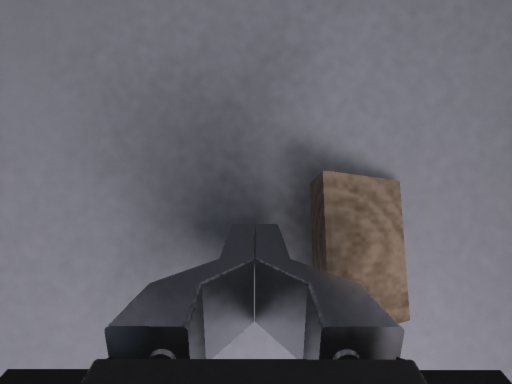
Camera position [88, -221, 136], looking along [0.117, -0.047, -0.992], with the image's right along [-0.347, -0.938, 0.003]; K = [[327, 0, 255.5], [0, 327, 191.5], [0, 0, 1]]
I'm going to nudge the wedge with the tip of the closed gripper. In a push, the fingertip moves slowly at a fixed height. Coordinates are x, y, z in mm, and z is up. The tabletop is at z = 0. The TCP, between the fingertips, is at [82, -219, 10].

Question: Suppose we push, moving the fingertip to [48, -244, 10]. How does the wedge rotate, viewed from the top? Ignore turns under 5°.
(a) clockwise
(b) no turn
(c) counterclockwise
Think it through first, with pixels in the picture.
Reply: The push goes from [254, 252] to [350, 314].
In the picture, it goes mostly right.
The center of mass is at [351, 250].
The push's line passes below the center of mass.
Pushing right, below the center of mass, turns it counterclockwise.
Answer: c
